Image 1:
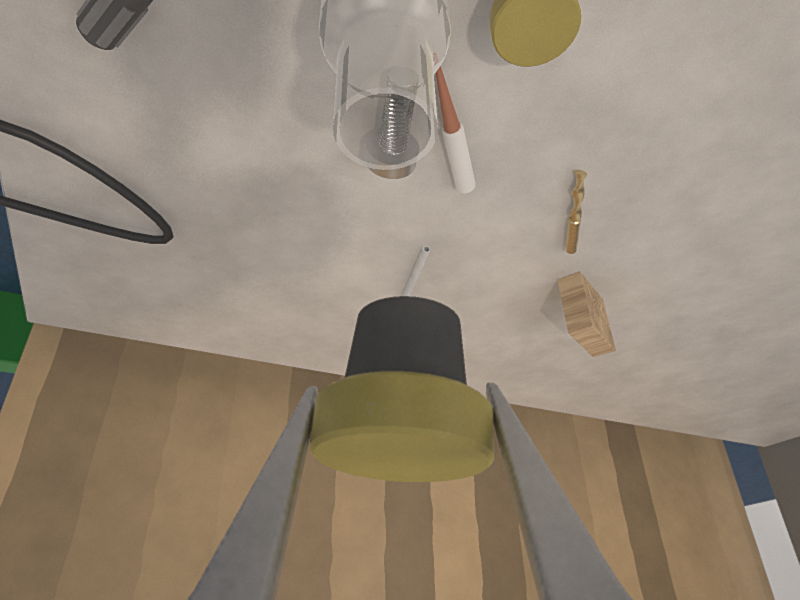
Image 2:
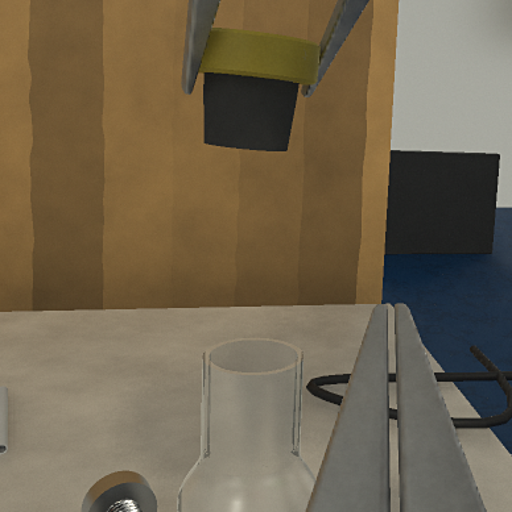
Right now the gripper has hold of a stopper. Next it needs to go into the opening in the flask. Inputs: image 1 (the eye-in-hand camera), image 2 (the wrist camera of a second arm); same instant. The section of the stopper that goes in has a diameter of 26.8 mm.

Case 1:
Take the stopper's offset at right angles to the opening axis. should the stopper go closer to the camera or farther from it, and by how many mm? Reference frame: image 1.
farther from the camera, 1 mm
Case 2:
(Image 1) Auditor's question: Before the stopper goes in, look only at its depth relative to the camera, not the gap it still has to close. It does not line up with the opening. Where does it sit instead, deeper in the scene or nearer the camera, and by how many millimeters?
Nearer the camera, 1 mm
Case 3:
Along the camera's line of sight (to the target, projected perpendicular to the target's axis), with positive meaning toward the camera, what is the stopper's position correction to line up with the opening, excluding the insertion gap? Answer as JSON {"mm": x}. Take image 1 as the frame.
{"mm": -1}
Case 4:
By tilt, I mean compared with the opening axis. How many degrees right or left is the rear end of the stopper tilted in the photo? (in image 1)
4.3° left.
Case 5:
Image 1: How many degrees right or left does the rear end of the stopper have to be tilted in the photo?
4.3° right.
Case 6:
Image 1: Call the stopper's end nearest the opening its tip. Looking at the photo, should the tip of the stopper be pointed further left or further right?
It should be pointed further left.
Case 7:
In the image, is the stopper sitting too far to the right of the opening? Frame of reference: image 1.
Yes
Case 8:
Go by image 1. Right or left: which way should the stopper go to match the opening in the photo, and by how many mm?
Left, 5 mm
